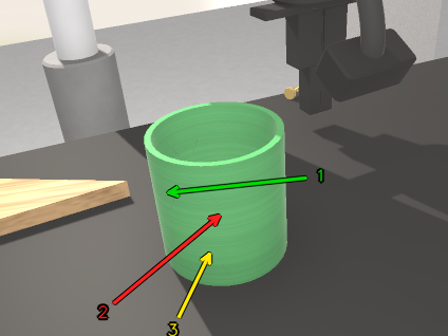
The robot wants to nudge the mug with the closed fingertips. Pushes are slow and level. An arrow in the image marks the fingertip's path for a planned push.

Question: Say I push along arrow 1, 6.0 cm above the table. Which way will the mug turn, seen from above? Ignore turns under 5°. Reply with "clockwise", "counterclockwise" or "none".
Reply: clockwise

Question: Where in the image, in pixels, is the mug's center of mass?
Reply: (222, 192)

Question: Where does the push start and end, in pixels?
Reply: From (305, 178) to (169, 192)
